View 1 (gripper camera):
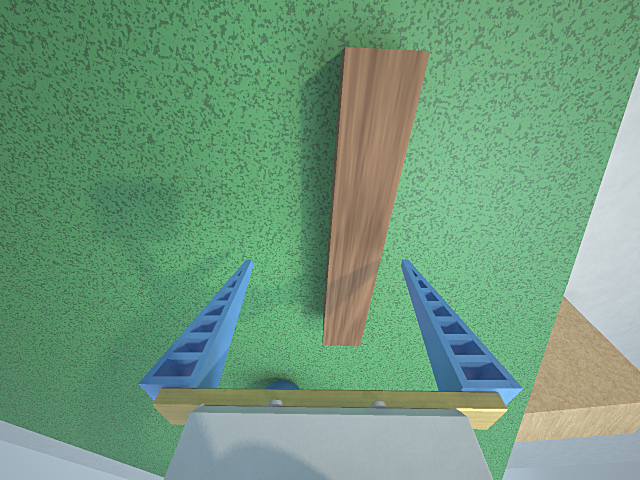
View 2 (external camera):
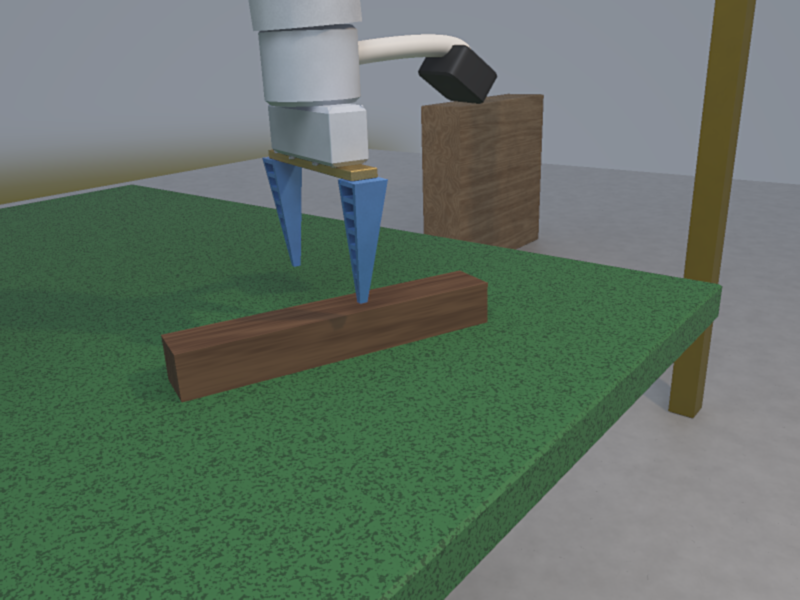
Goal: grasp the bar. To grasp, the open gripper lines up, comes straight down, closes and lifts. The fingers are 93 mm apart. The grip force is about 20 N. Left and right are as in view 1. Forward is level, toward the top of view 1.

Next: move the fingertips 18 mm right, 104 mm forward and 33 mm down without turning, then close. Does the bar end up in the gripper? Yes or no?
Yes

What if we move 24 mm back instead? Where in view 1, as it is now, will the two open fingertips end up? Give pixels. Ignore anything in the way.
[258, 288] and [394, 288]

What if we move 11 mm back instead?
[255, 275] and [398, 275]
